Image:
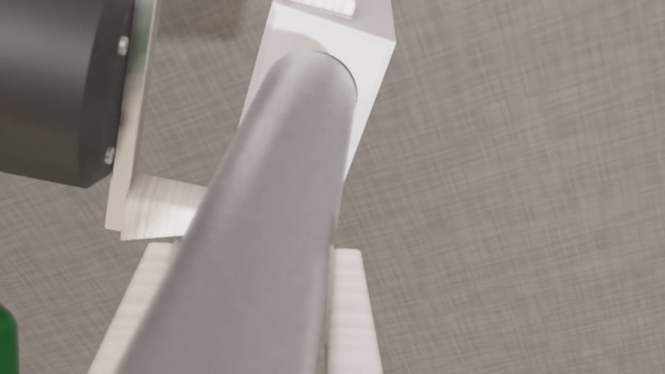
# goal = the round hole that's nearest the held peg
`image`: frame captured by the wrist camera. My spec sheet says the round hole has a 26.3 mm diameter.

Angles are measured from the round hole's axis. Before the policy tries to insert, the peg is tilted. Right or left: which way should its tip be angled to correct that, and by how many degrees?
Left, 3 degrees
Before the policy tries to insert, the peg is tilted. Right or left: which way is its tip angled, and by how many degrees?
Right, 3 degrees
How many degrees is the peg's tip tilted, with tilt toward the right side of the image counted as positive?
3°
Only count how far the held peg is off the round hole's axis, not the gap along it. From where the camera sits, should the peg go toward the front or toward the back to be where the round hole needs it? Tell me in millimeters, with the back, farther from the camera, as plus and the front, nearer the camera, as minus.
+4.2 mm
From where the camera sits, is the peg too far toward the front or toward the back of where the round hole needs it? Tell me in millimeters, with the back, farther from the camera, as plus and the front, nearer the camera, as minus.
-4.2 mm
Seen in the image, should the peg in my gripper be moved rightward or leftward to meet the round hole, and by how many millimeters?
Rightward, 0.8 mm
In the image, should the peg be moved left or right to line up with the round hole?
Right
